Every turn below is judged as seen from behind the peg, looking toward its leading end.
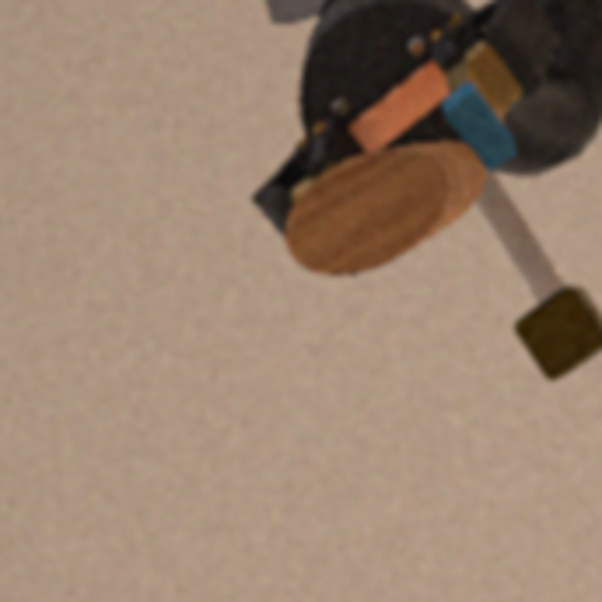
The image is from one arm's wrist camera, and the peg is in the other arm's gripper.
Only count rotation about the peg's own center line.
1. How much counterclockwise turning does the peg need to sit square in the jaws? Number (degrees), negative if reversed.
-9
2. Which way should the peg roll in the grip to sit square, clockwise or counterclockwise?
clockwise
